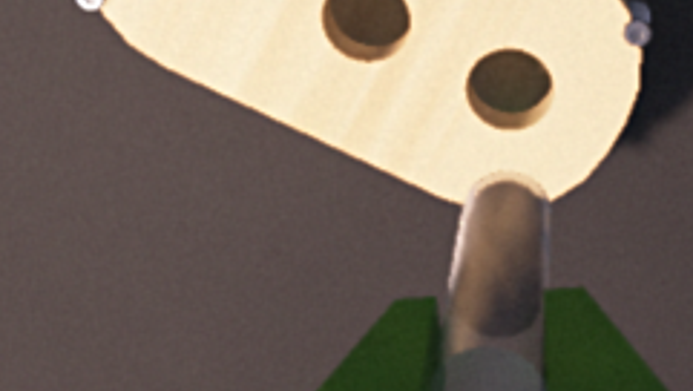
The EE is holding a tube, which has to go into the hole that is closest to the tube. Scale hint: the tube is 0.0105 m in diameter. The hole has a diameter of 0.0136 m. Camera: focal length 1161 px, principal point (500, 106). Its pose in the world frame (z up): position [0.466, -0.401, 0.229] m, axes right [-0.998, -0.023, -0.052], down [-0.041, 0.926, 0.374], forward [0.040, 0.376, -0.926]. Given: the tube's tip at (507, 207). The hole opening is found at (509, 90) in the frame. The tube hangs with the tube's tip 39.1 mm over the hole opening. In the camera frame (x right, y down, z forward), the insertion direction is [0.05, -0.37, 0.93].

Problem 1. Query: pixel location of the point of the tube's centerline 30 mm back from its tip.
(493, 348)

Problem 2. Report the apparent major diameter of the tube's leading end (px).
78 px

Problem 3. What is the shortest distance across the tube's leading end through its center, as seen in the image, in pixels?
70 px

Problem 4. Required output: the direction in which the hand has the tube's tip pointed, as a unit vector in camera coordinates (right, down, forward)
[0.05, -0.38, 0.93]

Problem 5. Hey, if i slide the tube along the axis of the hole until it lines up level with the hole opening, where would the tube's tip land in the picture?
(519, 89)

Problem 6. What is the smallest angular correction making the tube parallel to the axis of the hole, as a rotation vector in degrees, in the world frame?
[0, 0, 0]

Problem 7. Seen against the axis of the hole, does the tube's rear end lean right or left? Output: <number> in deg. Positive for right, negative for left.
0

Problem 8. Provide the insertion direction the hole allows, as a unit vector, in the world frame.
[0.00, 0.00, -1.00]

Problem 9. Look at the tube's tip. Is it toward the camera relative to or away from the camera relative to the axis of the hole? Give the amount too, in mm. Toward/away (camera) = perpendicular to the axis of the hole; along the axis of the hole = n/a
toward, 0.2 mm
